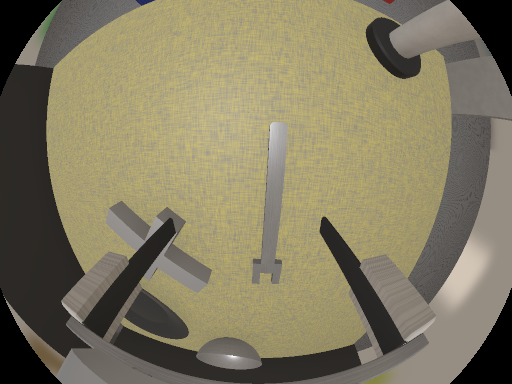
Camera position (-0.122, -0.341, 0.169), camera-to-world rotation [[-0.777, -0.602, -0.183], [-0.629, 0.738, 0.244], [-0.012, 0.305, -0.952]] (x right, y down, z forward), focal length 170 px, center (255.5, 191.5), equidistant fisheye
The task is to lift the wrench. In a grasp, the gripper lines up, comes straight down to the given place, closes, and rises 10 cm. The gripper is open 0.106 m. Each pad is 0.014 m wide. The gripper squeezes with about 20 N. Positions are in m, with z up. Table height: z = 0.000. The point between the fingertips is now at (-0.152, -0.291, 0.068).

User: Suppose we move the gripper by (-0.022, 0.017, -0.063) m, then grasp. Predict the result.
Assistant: It's held firmly, and lifts cleanly.

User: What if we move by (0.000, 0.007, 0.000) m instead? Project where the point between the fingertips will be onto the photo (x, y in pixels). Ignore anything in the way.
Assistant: (239, 234)

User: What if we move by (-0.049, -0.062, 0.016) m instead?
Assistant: (365, 212)

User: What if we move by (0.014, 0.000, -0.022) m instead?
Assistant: (232, 203)

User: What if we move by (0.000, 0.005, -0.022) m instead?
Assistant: (242, 218)

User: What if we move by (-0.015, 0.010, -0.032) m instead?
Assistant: (254, 226)

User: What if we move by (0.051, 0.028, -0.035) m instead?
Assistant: (185, 195)

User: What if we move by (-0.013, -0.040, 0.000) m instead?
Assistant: (298, 196)

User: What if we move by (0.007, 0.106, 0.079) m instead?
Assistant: (147, 356)
